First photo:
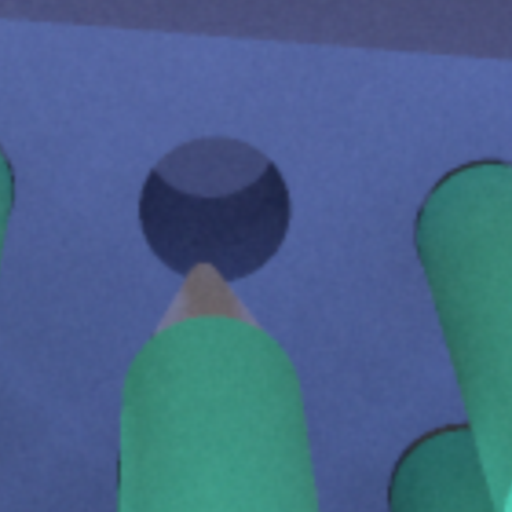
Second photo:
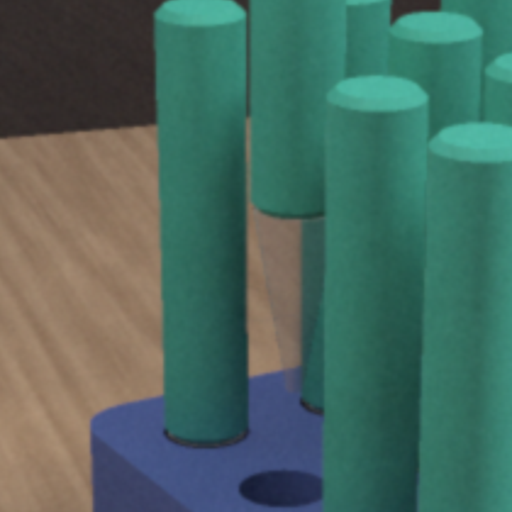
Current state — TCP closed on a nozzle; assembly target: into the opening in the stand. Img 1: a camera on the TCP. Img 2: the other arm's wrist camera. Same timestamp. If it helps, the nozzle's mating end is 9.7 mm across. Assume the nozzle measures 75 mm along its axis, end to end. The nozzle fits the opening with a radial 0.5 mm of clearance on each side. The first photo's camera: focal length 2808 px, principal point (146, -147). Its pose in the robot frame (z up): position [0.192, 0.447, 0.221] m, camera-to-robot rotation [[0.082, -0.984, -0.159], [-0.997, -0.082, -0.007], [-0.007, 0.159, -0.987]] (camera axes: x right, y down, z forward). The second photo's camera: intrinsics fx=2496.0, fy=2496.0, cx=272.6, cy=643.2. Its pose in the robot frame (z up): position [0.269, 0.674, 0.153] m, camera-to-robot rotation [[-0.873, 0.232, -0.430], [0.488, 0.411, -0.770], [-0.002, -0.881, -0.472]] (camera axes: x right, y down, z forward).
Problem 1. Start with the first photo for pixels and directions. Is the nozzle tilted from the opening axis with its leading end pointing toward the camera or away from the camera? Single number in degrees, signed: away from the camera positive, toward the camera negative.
-0.7
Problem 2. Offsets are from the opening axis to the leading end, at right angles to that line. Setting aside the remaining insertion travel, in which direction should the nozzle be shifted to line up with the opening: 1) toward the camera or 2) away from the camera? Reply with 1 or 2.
1
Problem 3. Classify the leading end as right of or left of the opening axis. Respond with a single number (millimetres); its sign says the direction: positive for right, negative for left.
-1.0
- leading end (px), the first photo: (203, 277)
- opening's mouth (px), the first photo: (214, 210)
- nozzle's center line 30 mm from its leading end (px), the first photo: (214, 449)
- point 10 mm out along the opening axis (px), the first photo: (217, 252)
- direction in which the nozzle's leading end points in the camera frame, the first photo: [0.00, -0.17, 0.99]
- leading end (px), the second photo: (294, 389)
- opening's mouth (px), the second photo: (283, 488)
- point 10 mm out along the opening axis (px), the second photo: (283, 410)
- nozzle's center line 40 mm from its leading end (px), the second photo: (297, 45)
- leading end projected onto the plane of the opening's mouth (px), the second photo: (294, 489)
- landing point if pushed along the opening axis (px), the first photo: (201, 221)
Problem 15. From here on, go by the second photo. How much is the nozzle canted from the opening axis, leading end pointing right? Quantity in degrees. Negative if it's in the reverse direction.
-0.4
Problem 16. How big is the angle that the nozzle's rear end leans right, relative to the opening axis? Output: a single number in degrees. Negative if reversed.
+0.4
